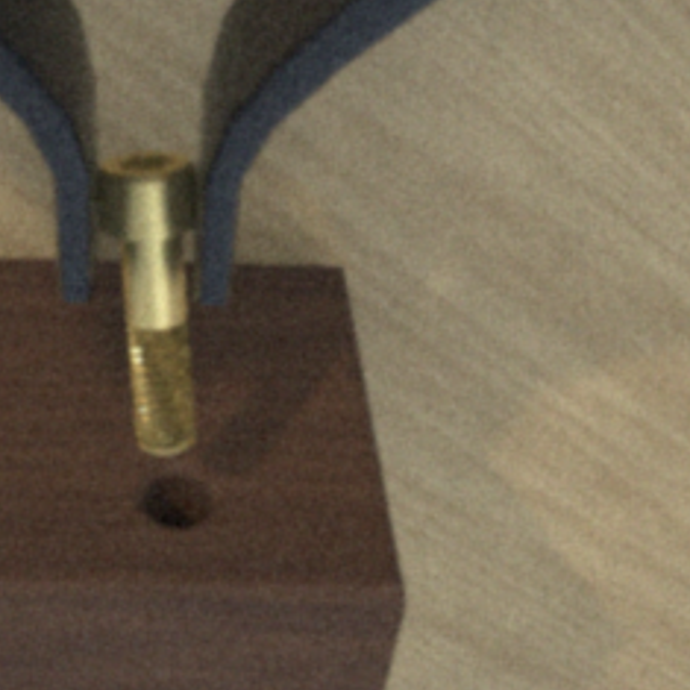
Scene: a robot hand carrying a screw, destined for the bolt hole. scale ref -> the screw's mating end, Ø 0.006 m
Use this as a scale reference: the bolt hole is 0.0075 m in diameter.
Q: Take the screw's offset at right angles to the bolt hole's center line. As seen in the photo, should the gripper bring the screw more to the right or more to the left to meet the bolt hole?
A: It should bring it more to the right.

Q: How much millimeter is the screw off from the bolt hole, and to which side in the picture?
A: 2 mm to the left

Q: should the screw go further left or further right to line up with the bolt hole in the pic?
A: further right

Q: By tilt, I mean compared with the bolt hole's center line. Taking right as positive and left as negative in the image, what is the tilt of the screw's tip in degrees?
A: 6°

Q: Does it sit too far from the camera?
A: No.

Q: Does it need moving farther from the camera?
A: Yes.

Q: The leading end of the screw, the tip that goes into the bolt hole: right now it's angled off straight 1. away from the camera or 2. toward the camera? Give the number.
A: 2
